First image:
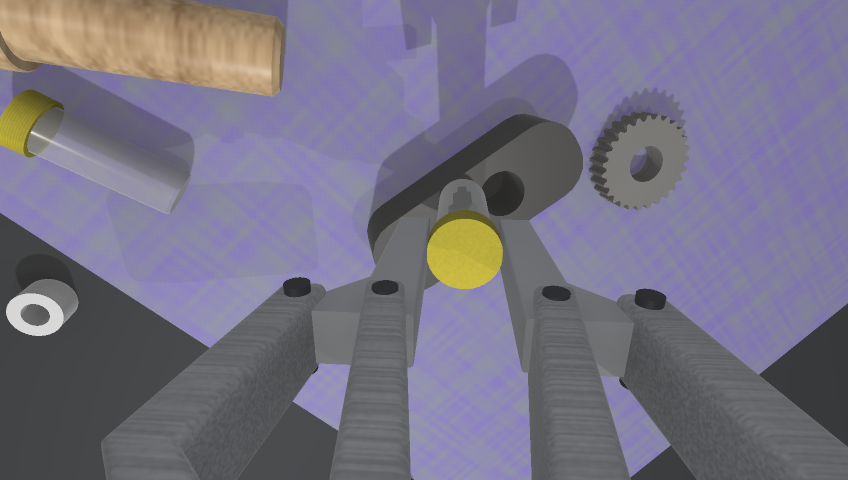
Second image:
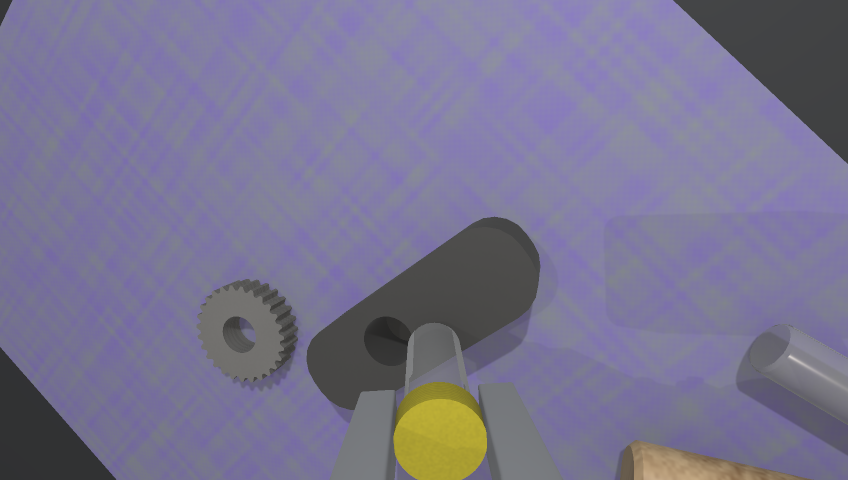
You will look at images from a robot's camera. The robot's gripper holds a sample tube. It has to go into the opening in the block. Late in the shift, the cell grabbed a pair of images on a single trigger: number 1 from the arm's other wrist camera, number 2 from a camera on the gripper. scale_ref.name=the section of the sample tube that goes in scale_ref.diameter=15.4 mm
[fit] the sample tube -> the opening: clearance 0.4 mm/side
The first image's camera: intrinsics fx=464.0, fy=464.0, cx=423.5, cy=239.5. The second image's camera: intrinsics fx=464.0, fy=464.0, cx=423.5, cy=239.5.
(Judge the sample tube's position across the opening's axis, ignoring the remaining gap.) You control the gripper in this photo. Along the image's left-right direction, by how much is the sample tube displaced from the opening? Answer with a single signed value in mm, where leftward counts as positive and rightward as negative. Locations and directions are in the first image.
+15.4 mm
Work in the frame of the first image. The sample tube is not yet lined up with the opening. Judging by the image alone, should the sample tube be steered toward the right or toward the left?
Toward the right
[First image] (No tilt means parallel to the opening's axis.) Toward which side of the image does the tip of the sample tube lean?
Right
